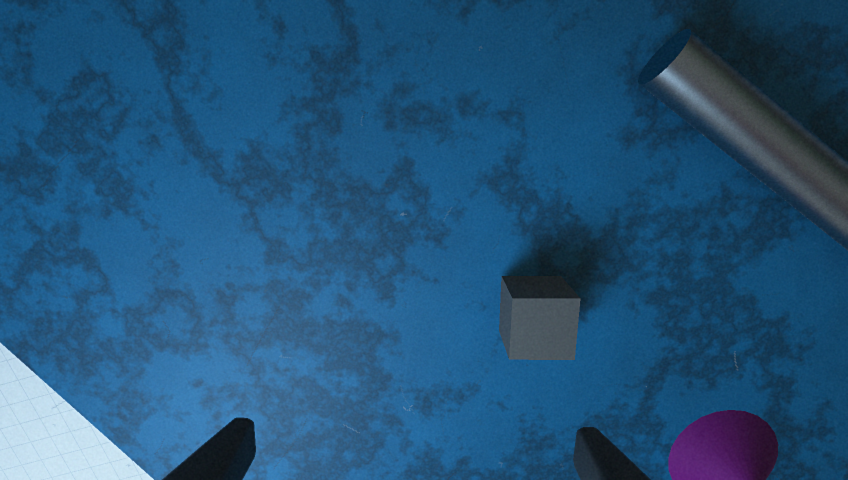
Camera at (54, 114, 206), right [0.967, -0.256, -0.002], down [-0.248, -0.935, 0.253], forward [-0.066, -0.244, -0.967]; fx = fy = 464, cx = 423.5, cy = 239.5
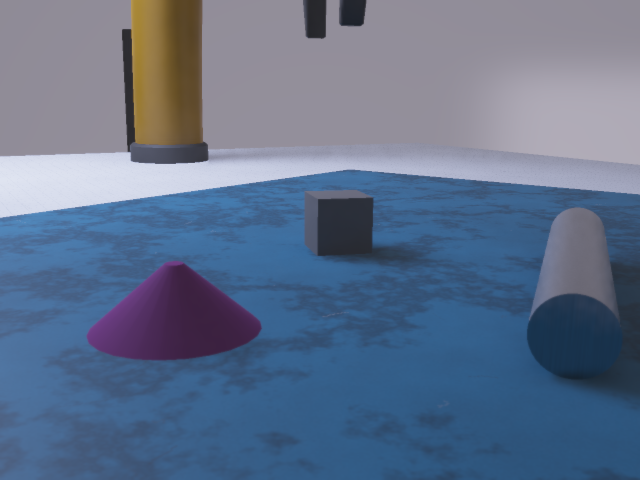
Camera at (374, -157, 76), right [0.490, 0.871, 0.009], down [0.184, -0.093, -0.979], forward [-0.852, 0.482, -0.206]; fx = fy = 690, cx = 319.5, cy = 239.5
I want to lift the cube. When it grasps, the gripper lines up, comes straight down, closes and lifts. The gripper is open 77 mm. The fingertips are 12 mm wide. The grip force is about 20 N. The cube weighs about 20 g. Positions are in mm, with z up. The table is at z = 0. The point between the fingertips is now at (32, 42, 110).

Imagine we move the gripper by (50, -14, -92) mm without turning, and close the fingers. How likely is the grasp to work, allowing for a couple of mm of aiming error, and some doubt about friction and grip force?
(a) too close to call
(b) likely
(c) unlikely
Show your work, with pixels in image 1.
Open fingertips: (449, 297) and (626, 302)
Their height above the table: 18 mm
Way in: clear.
The fingers overlap it by 10 mm from their tips.
Width at the pads: 27 mm
Once gripped, the pads press on it head-on.
Weight: about 20 g
Center of mass: (536, 315), 10 mm horizontally from the middle of where it's gripped
The pads can hold that.
Answer: b

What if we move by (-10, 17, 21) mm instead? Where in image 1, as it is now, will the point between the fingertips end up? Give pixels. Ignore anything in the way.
(340, 450)

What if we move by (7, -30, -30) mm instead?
(464, 451)

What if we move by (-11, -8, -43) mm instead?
(391, 381)

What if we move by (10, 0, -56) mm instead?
(445, 329)
